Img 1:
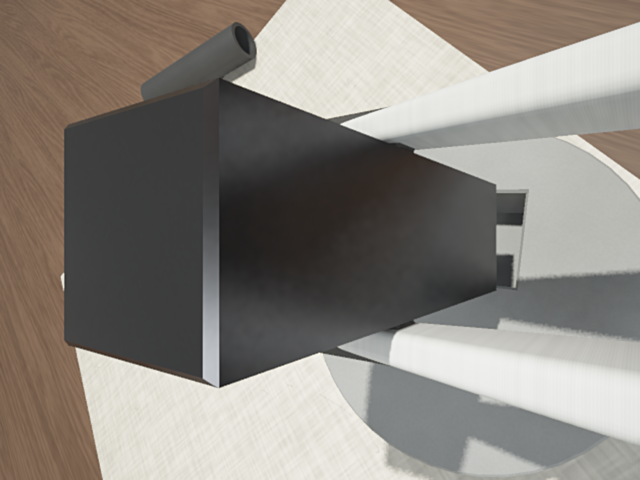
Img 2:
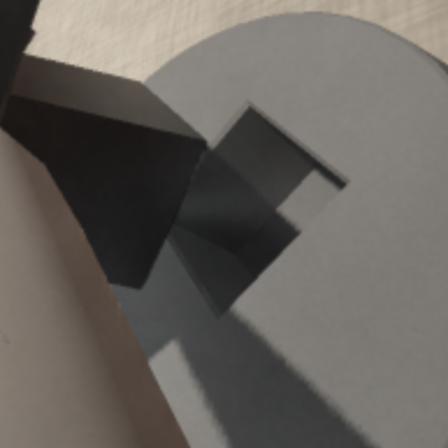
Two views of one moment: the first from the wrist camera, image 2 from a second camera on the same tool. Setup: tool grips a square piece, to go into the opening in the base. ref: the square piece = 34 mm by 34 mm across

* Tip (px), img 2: (145, 178)
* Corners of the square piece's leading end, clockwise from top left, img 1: (403, 194), (493, 188), (493, 286), (403, 281)
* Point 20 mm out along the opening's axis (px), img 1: (453, 220)
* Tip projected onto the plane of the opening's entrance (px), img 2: (211, 212)
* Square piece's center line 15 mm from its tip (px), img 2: (80, 163)
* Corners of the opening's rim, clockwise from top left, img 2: (246, 104), (343, 182), (218, 313), (154, 213)
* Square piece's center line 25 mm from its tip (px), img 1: (416, 237)
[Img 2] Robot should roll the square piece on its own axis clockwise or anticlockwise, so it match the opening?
clockwise
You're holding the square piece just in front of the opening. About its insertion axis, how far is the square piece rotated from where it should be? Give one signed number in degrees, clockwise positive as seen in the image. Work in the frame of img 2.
-3°
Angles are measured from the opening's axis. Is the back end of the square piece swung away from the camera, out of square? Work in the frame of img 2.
Yes
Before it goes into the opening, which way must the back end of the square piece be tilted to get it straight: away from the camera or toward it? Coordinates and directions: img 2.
The back end must be tilted 4° toward the camera.
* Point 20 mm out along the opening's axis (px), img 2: (158, 161)
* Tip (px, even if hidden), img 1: (445, 237)
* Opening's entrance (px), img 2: (233, 200)
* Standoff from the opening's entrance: 18.1 mm
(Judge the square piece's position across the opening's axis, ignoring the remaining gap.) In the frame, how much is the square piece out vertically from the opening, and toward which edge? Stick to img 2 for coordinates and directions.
4.7 mm, toward the bottom edge
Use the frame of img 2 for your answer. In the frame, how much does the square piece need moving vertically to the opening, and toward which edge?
4.7 mm, toward the top edge
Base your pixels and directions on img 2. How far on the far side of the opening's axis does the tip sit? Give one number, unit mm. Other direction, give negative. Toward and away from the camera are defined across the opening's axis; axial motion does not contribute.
4.1
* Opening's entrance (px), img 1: (470, 236)
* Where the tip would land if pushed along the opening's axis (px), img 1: (461, 250)
